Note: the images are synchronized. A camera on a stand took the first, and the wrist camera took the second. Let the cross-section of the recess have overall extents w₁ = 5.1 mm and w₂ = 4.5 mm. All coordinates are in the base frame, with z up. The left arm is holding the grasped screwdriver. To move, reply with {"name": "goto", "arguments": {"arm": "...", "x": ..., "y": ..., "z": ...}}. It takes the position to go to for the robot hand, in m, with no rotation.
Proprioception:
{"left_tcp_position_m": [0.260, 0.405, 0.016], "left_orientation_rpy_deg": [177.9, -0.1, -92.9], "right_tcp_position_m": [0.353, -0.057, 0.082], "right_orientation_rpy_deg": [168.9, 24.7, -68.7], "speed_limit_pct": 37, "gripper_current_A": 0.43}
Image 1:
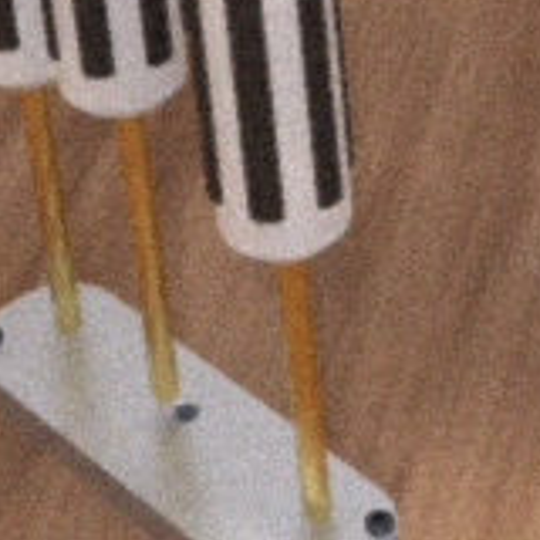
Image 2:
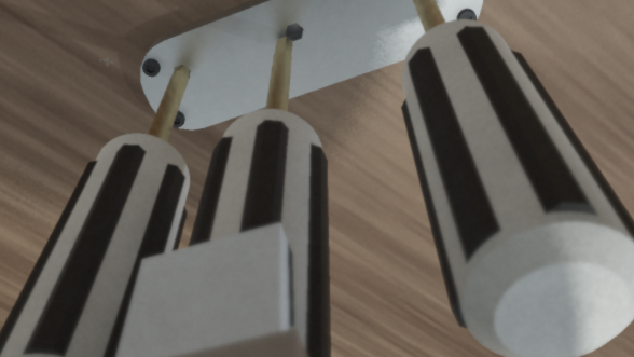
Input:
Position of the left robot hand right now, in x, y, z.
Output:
[0.260, 0.405, 0.016]
